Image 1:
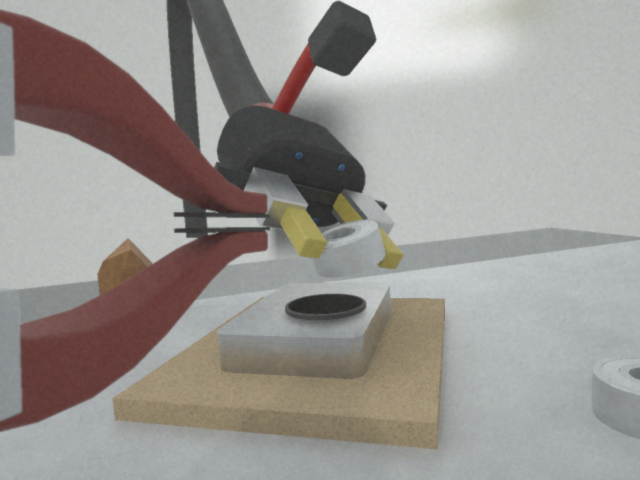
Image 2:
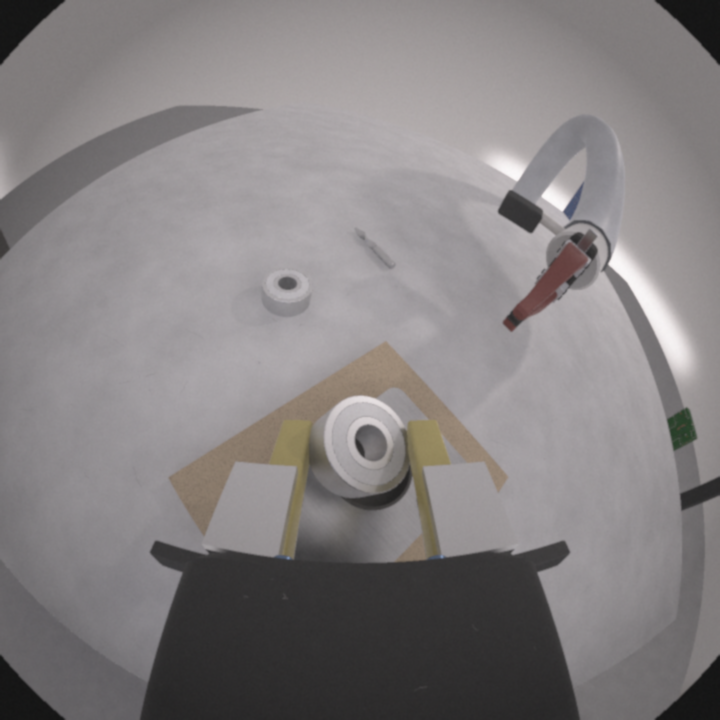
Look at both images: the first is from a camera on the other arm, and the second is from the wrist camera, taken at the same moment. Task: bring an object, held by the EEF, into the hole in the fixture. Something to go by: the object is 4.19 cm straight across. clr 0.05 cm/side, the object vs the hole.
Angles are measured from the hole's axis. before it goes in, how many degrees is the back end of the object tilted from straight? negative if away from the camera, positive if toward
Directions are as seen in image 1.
+9.7°
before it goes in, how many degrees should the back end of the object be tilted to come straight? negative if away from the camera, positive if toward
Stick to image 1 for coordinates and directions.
-9.7°
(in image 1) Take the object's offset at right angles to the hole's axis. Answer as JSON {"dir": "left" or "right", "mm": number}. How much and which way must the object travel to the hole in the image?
{"dir": "left", "mm": 15.8}
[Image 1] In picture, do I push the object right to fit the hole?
No
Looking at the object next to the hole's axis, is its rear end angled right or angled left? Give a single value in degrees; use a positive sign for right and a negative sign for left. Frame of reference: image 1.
-12.4
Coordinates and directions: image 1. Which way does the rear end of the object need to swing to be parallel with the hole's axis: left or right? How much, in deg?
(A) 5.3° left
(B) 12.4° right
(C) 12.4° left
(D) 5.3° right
B
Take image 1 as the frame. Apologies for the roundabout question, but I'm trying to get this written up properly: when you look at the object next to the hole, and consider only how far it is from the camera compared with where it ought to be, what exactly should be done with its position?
Move it closer to the camera
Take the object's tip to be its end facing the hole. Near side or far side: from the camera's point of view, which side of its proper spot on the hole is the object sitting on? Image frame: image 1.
Far side
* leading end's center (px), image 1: (350, 261)
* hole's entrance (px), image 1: (325, 303)
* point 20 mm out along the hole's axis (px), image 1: (323, 269)
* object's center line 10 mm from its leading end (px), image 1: (345, 245)
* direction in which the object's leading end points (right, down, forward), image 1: [0.28, 0.92, 0.28]
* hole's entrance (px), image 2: (373, 467)
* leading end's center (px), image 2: (350, 452)
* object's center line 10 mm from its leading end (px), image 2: (361, 447)
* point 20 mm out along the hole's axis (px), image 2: (386, 459)
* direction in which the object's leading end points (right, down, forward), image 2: [-0.51, 0.48, 0.71]
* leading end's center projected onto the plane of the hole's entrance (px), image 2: (340, 462)
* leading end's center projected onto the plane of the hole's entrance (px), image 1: (352, 298)
